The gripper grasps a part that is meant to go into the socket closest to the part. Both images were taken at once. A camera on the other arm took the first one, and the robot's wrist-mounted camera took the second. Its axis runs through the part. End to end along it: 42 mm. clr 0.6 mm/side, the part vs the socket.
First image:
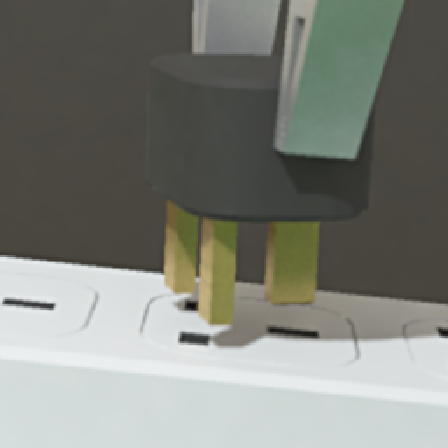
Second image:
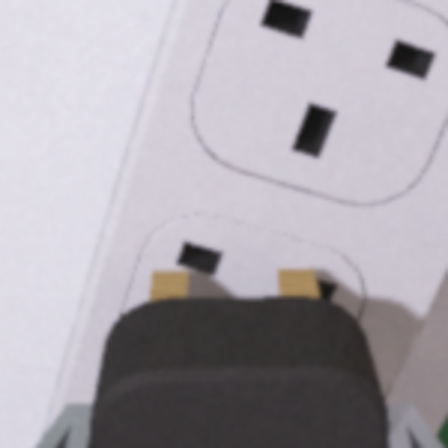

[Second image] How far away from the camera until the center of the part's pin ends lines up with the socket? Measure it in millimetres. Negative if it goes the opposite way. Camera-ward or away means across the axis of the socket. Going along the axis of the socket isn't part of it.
1.3

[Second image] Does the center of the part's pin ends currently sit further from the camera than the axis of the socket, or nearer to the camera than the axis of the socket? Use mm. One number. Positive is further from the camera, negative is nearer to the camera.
-1.3

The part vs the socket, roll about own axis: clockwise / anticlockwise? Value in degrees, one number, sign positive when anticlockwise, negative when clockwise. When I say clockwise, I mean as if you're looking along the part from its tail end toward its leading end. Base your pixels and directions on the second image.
18.5

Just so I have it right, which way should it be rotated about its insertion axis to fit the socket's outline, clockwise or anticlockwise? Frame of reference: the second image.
Clockwise

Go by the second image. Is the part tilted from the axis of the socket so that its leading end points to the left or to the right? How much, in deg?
1.2 deg left

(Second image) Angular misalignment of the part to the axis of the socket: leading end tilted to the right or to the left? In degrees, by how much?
1.2 deg left

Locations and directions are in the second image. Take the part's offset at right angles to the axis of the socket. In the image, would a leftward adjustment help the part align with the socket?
No

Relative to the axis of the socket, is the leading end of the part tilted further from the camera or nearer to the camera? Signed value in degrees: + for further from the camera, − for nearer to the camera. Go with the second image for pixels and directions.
3.4

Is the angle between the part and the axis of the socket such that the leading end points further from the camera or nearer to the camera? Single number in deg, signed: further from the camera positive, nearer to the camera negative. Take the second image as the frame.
3.4
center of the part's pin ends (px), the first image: (248, 304)
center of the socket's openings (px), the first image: (250, 327)
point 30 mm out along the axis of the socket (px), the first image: (269, 160)
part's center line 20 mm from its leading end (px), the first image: (254, 191)
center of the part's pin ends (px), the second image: (233, 324)
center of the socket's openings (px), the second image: (240, 316)
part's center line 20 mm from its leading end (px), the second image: (236, 385)
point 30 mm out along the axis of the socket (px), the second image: (242, 417)
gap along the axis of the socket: 4.7 mm
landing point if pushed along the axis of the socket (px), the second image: (232, 310)
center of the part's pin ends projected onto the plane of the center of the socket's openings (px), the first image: (246, 330)
